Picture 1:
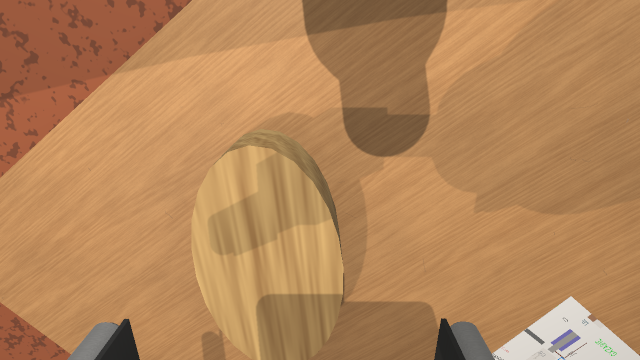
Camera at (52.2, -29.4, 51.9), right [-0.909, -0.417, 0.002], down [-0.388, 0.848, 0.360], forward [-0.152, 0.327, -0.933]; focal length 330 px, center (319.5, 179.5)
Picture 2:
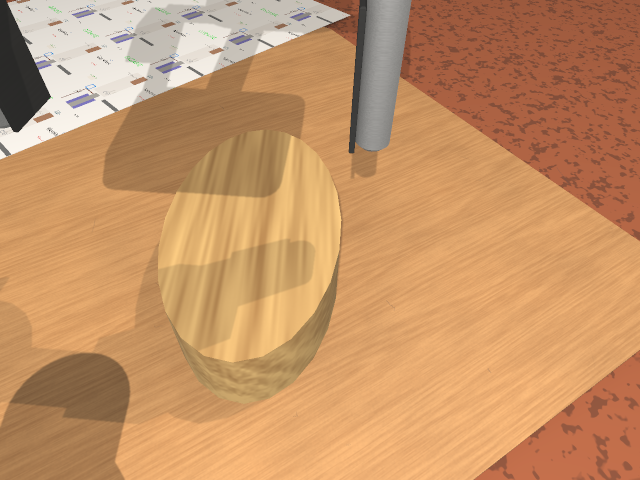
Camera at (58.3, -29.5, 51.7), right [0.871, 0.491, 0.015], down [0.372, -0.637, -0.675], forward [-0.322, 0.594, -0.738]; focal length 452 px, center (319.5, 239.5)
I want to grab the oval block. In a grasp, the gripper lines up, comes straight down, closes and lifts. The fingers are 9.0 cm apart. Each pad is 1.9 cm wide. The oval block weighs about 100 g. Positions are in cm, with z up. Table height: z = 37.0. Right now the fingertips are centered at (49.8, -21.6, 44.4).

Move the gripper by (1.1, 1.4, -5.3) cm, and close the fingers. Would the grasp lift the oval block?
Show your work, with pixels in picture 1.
Open fingertips: (165, 260) and (361, 260)
Their height above the table: 2.1 cm
Way in: clear.
The fingers overlap it by 0.8 cm from their tips.
Width at the pads: 6.4 cm
Once gripped, the pads press on it head-on.
Weight: about 100 g
Center of mass: (273, 253), 0.1 cm horizontally from the middle of where it's gripped
The pads can hold that.
Answer: Yes
